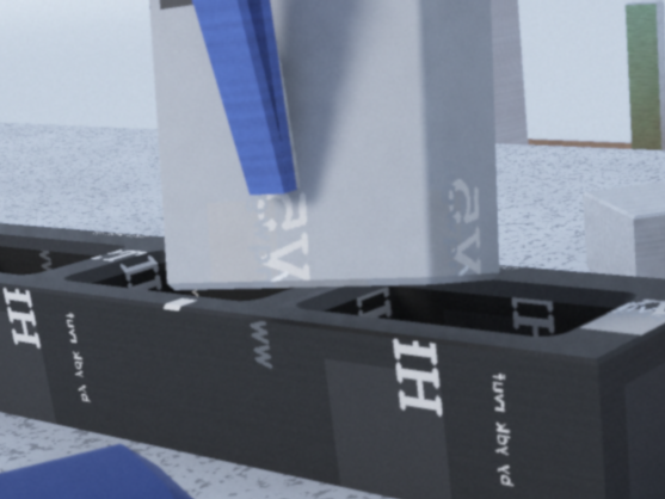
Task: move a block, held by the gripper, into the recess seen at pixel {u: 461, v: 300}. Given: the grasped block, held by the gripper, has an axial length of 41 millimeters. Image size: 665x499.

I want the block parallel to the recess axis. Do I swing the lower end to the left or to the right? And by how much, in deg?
Right, 4°

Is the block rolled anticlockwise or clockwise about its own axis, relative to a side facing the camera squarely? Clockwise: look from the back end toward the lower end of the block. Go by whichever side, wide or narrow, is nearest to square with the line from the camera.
Clockwise

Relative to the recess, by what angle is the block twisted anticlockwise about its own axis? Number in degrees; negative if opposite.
9

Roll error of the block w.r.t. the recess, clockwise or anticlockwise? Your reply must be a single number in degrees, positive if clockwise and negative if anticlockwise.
-9

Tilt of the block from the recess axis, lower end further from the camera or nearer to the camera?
Nearer

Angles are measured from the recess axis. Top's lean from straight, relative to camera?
12° away from the camera.

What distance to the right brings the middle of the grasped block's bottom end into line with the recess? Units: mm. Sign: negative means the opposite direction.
18.4

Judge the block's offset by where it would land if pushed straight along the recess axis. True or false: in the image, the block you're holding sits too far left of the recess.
True

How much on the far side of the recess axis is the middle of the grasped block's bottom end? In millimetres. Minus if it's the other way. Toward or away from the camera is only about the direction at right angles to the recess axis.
-8.5

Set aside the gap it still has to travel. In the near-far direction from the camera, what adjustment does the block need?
Move it farther from the camera.
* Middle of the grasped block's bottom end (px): (331,284)
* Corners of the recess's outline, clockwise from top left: (304,304), (389,273), (628,296), (550,333)
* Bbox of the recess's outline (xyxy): [304, 273, 628, 333]
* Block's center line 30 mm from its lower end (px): (321,64)
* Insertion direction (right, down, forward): [0.09, 0.93, 0.35]
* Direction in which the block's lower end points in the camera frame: [0.03, 0.99, 0.15]
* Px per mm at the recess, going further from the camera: 1.7
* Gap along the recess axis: 6.4 mm
